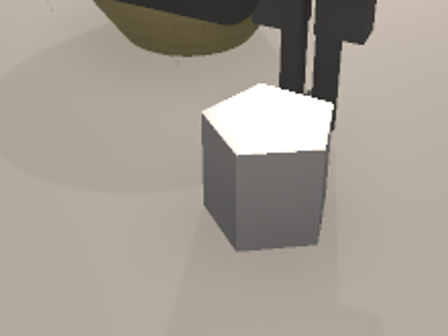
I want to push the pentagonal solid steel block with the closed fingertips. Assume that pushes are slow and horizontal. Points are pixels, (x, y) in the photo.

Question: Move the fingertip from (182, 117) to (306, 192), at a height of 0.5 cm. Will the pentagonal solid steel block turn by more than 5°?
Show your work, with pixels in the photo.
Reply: In the photo, it goes mostly right.
The center of mass is at (270, 167). Projected to the push's height, it's at (268, 203).
The push's line passes above the center of mass.
Pushing right, above the center of mass, turns it clockwise.
Answer: Yes.
